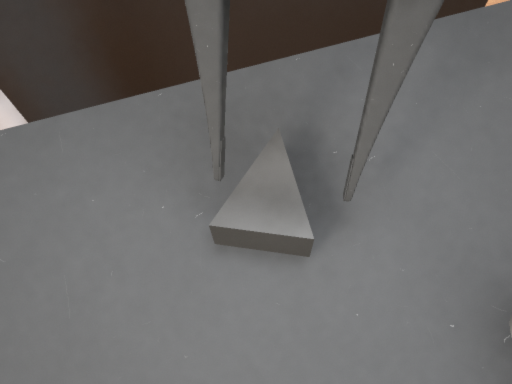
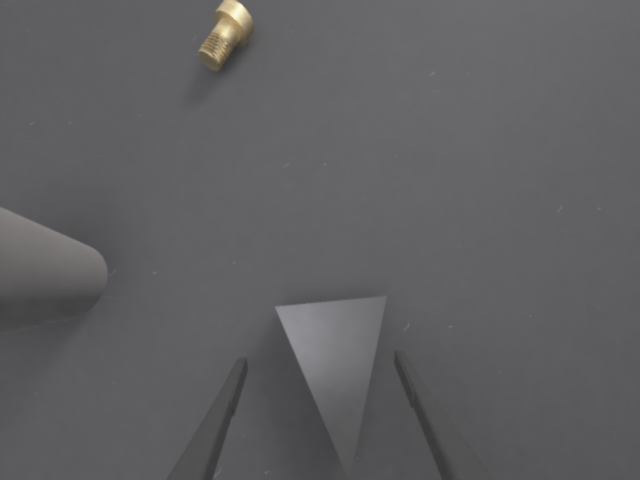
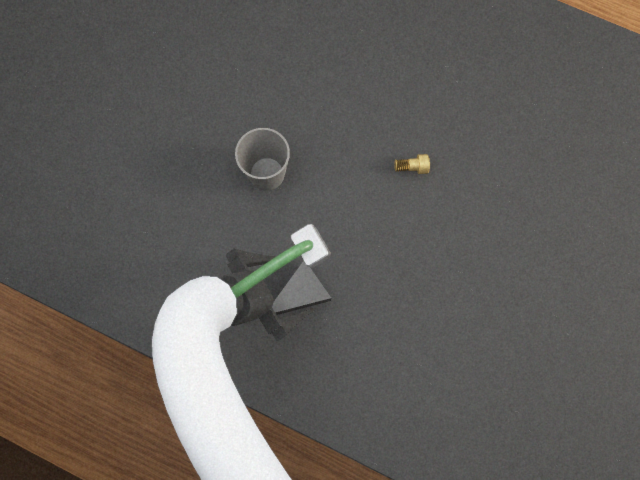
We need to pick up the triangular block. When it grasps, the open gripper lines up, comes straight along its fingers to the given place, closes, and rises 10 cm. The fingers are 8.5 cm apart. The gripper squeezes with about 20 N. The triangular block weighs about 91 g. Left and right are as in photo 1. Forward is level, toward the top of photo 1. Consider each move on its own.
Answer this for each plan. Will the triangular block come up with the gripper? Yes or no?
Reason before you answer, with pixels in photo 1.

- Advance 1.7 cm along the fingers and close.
Open fingertips: [221, 199] and [338, 219]
Their height above the table: 2.2 cm
Way in: clear.
The fingers overlap it by 1.2 cm from their tips.
Width at the pads: 5.6 cm
Once gripped, the pads press on it about 20° from head-on.
Weight: about 91 g
Center of mass: [267, 203]
The pads can hold that.
Answer: Yes

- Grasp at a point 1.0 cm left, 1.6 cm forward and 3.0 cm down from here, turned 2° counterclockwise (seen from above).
Open fingertips: [214, 187] and [319, 200]
Their height above the table: 0.6 cm
Way in: clear.
The fingers overlap it by 3.0 cm from their tips.
Width at the pads: 3.9 cm
Once gripped, the pads press on it about 20° from head-on.
Weight: about 91 g
Center of mass: [267, 203]
The pads can hold that.
Answer: Yes

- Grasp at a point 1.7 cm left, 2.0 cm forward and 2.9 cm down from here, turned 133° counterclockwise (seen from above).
Open fingertips: [233, 154] and [287, 229]
Their height above the table: 0.8 cm
Way in: a finger hits the triangular block at [267, 227].
Answer: No

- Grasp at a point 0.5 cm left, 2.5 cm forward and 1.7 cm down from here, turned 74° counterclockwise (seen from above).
Open fingertips: [245, 216] and [295, 138]
Their height above the table: 2.0 cm
Way in: a finger hits the triangular block at [231, 204].
Answer: No

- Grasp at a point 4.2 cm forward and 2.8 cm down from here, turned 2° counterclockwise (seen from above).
Open fingertips: [227, 160] and [328, 171]
Their height above the table: 0.9 cm
Way in: clear.
The fingers overlap it by 2.7 cm from their tips.
Width at the pads: 1.9 cm
Once gripped, the pads press on it about 20° from head-on.
Weight: about 91 g
Center of mass: [267, 203]
The pads can hold that.
Answer: Yes

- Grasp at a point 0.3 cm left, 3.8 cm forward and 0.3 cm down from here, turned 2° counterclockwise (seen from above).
Open fingertips: [221, 144] and [331, 156]
Their height above the table: 3.3 cm
Way in: clear.
Between the pads: nothing. They close 0.1 cm short of it.
Answer: No
